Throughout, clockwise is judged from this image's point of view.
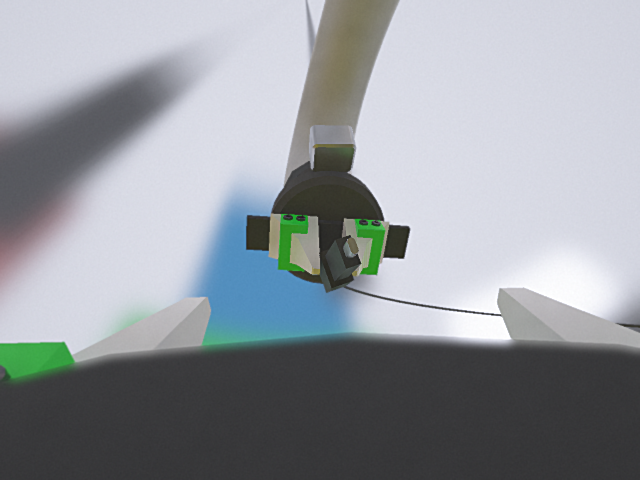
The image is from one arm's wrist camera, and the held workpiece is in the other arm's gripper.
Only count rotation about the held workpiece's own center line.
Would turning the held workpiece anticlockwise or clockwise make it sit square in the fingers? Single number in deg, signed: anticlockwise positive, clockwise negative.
-22
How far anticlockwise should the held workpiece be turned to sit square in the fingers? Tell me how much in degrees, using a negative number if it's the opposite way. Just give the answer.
-22
